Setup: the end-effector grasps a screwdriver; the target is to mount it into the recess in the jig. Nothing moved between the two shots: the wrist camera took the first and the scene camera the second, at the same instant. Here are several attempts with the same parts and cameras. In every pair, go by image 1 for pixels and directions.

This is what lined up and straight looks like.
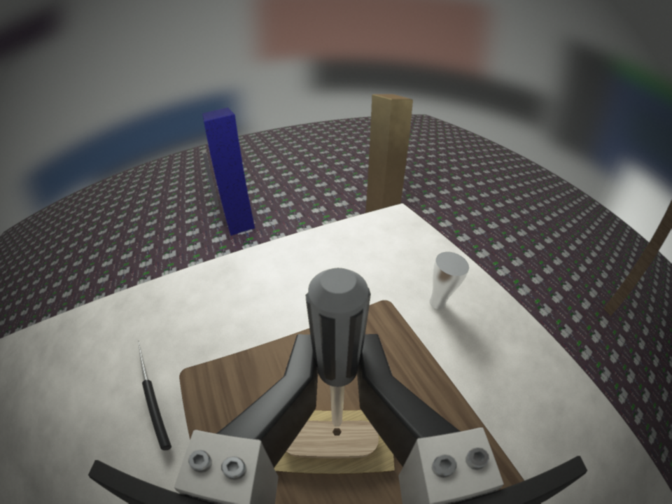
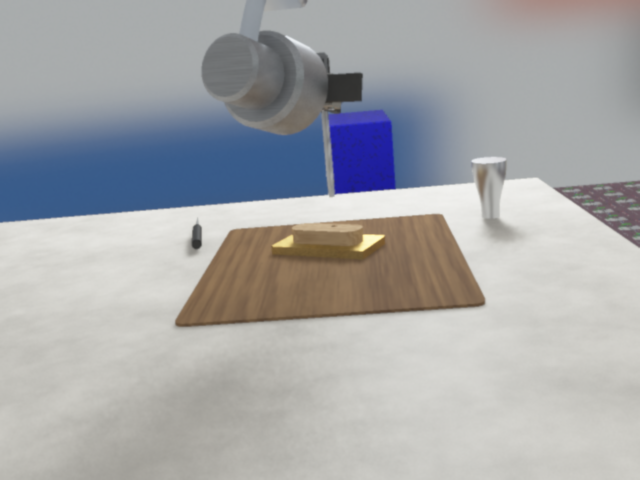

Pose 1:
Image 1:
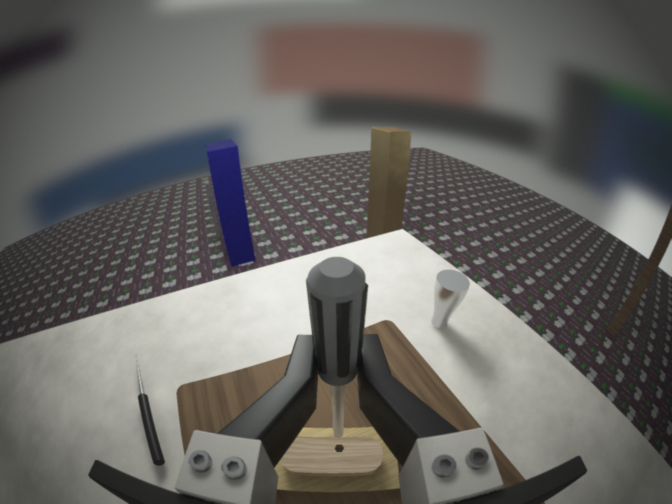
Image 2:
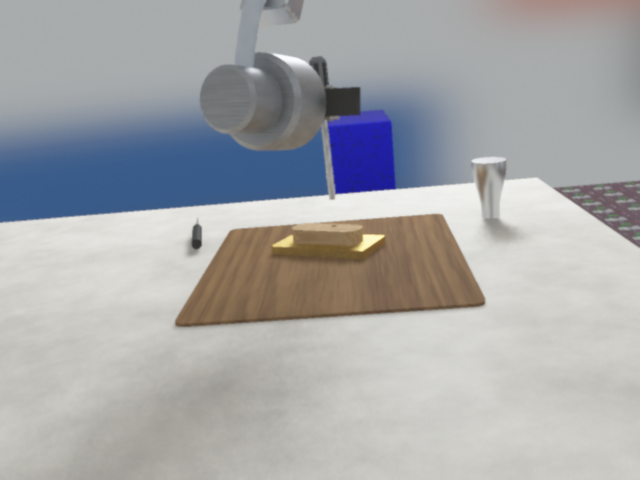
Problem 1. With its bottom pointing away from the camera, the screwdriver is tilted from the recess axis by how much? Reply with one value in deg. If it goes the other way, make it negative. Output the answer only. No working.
2
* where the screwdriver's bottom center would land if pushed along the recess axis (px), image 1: (338, 445)
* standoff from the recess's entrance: 24 mm

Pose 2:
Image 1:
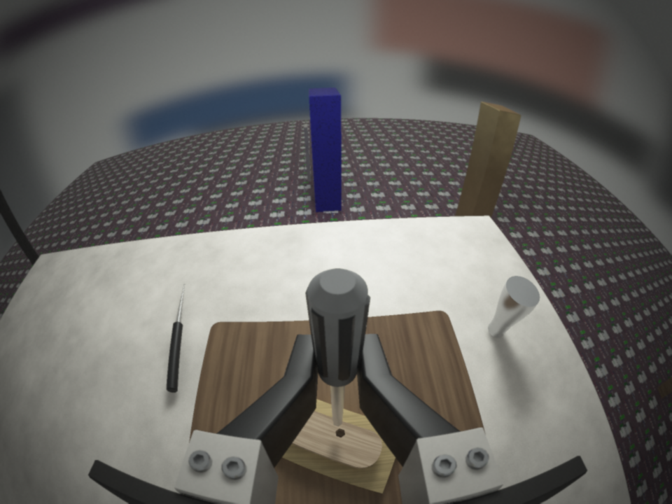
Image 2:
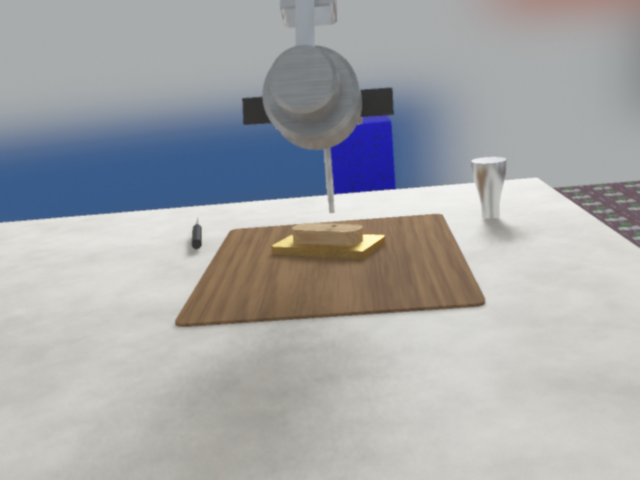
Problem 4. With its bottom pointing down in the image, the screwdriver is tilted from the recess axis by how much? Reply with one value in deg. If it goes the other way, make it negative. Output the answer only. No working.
1
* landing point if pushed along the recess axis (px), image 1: (337, 425)
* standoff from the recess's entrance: 11 mm
